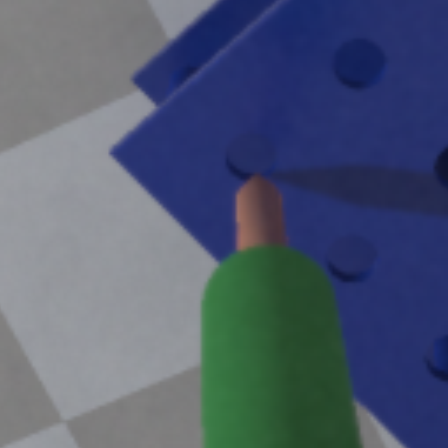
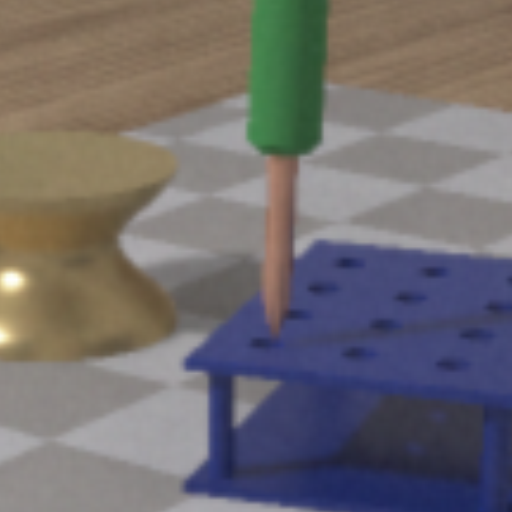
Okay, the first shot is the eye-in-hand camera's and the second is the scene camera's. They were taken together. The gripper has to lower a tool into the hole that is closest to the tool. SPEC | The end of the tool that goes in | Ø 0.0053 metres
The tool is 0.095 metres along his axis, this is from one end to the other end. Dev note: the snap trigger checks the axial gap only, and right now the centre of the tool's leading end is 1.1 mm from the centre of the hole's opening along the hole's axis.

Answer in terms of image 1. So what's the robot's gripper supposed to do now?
Tilt the tool's rear end 4 degrees to the left and 5 degrees away from the viewer, pivoting on its leading end. Move the tool 1 mm to the left and 2 mm toward the viewer. Then slide it straight in.
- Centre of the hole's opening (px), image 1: (251, 157)
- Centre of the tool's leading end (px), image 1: (256, 176)
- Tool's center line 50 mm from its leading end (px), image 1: (274, 370)
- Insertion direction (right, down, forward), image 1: [0.09, -0.22, 0.97]
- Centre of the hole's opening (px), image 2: (266, 343)
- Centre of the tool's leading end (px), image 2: (275, 339)
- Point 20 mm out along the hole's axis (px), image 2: (267, 239)
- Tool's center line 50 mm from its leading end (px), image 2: (287, 67)
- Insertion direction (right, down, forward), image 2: [0.01, 0.93, 0.38]
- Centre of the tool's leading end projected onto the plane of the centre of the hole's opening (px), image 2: (275, 345)
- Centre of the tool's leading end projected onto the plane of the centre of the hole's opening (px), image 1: (257, 172)
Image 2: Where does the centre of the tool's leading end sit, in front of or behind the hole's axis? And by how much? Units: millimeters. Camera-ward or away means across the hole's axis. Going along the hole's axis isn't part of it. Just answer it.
In front, 1 mm
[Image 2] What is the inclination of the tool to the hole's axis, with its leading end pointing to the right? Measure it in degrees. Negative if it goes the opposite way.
-2
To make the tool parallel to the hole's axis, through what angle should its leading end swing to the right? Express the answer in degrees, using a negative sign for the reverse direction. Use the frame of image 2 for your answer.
2
